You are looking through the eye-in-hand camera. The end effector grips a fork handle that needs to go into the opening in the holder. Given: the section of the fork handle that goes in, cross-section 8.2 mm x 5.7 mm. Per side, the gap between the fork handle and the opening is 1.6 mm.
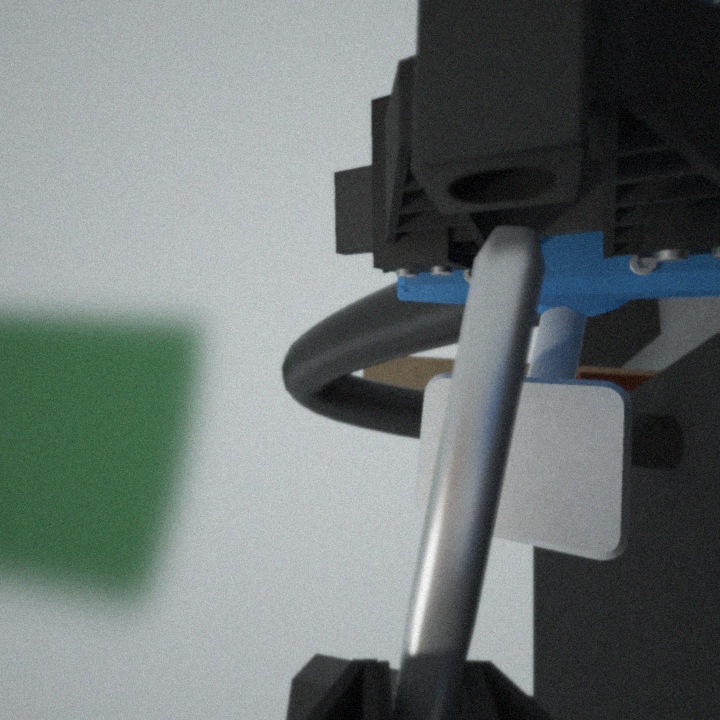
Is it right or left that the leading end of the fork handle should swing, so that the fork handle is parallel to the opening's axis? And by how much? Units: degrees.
Left, 9°
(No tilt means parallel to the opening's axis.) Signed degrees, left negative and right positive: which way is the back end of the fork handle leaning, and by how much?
-9°
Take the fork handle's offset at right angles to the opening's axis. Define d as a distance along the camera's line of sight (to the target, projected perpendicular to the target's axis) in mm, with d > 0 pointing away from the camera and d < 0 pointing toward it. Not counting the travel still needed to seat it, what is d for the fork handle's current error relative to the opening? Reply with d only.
5.1
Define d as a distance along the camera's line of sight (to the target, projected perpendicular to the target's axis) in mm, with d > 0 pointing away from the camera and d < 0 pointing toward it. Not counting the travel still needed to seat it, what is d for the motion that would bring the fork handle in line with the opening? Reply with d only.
-5.1
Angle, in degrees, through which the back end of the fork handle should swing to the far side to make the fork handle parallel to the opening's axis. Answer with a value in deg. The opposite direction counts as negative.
-1
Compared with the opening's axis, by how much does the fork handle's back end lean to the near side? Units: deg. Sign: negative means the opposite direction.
-1
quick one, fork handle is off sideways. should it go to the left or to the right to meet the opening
to the left
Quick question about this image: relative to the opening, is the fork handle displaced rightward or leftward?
It's displaced rightward.
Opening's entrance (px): [499, 187]
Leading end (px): [515, 230]
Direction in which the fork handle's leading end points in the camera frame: [0.18, -0.98, -0.03]
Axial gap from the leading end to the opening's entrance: 3.3 mm
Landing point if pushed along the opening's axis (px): [516, 203]
